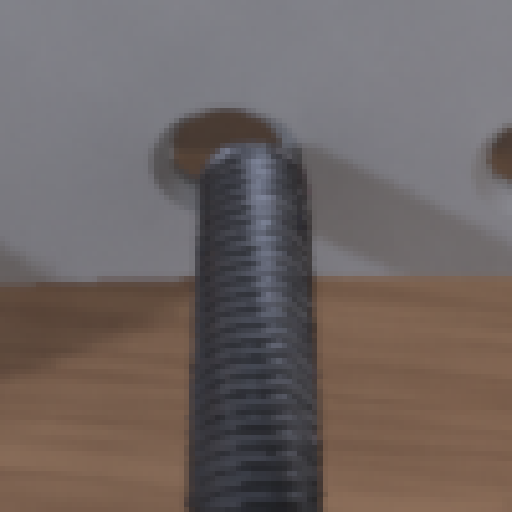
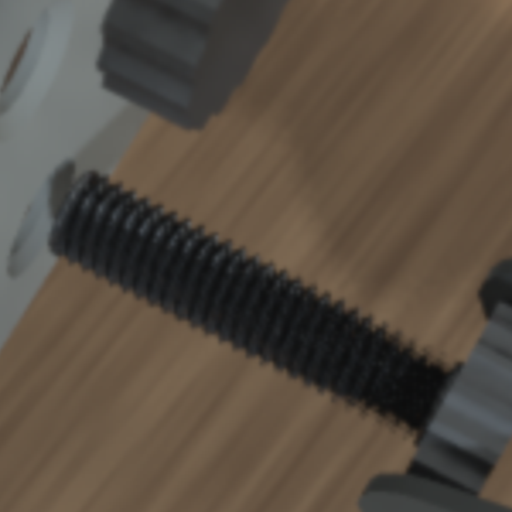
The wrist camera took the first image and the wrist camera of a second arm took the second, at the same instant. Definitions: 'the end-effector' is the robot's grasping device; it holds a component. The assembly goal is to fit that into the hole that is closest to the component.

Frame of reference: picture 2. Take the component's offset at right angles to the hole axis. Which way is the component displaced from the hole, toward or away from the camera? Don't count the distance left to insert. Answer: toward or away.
away
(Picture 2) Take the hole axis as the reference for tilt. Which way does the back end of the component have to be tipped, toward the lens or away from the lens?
Away from the lens
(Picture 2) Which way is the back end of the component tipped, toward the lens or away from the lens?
Toward the lens
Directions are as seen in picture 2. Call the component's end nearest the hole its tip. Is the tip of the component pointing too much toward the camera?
No
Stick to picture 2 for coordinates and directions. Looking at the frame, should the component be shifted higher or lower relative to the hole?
Lower
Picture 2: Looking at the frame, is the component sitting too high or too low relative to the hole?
Too high
